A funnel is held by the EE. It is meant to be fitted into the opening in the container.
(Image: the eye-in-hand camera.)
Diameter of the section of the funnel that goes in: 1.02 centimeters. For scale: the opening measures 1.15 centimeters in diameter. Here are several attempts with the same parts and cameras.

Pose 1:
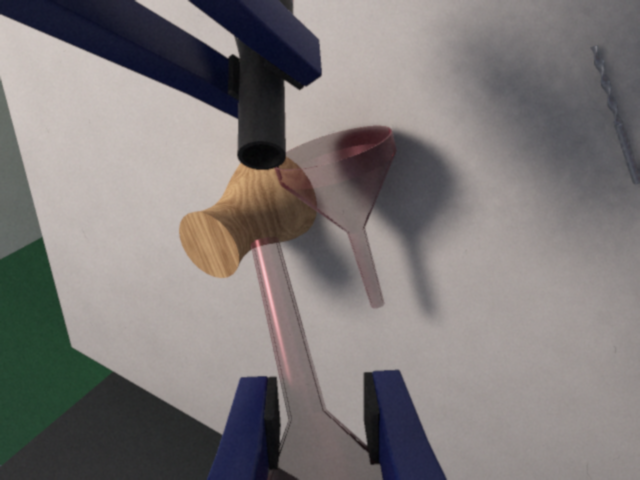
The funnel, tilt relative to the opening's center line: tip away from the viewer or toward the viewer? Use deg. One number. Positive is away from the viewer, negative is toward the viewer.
-8

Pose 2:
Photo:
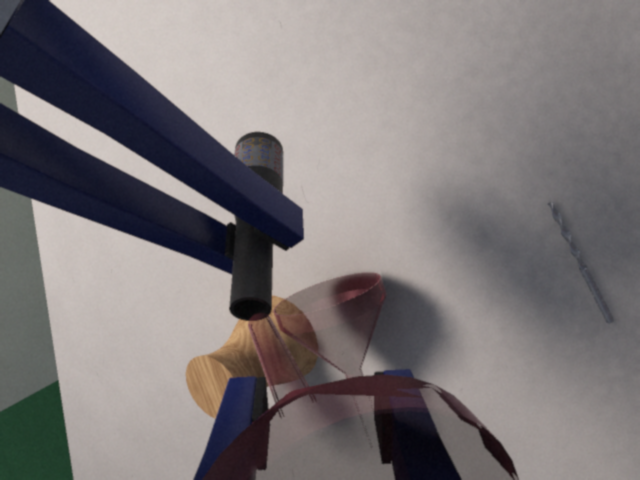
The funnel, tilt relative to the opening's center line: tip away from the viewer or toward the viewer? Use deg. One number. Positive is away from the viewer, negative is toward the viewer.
31
